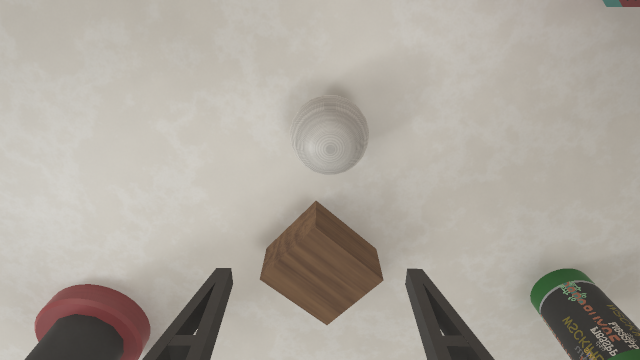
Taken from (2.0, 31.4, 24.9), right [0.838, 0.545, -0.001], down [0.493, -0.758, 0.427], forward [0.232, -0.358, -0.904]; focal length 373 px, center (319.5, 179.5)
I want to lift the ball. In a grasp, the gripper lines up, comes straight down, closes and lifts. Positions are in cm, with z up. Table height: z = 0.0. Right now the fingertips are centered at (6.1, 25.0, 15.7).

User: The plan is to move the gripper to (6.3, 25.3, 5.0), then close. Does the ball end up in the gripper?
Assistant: No

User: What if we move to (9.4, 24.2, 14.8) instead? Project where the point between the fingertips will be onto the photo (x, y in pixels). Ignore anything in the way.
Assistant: (382, 313)

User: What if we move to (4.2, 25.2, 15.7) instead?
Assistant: (269, 243)

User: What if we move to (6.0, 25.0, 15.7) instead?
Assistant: (315, 274)
